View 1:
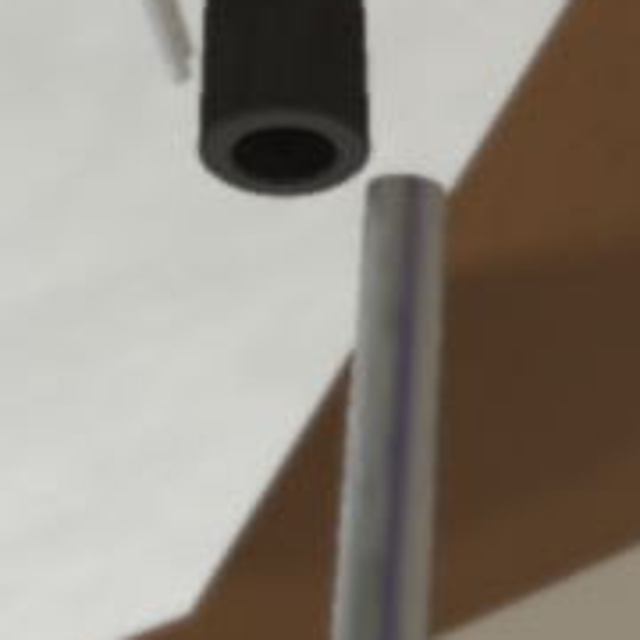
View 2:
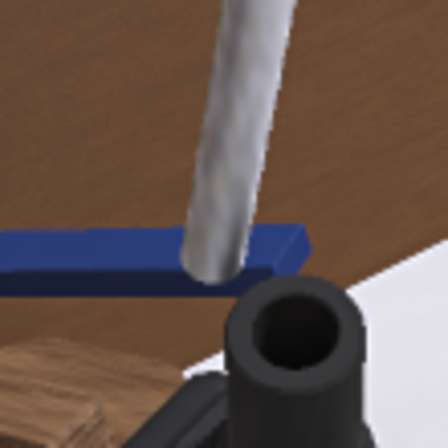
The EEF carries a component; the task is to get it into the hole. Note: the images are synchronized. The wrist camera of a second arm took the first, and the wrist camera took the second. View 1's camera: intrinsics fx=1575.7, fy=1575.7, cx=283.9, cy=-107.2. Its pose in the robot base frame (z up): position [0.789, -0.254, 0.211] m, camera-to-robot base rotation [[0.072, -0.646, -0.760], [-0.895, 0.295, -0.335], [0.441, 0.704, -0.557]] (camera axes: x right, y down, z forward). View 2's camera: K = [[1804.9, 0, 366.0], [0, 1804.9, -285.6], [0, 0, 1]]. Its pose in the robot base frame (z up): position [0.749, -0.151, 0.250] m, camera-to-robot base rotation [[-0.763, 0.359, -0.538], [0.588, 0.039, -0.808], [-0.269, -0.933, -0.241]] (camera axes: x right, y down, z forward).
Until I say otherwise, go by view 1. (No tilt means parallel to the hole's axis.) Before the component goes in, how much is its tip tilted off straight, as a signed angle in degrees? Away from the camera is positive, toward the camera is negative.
-6°
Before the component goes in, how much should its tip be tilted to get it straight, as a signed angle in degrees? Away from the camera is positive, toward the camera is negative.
+6°
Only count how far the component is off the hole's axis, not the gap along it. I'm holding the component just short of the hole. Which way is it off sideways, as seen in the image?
Right.
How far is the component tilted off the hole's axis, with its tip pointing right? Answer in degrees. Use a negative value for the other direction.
6
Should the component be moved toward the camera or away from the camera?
away from the camera
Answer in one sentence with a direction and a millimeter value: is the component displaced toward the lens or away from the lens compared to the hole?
It is displaced 1.9 mm toward the lens.
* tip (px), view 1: [405, 190]
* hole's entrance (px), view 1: [284, 156]
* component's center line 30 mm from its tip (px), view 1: [380, 630]
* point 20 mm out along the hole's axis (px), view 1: [284, 410]
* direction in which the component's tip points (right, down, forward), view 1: [0.10, -0.82, 0.56]
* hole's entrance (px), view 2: [295, 330]
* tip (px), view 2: [212, 257]
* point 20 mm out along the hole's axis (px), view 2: [294, 186]
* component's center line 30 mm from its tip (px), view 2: [253, 29]
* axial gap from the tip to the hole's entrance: 4.3 mm
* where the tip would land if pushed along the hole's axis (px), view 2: [213, 286]
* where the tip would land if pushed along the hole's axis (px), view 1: [403, 140]
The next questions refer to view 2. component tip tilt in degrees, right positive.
-8
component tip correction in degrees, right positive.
8
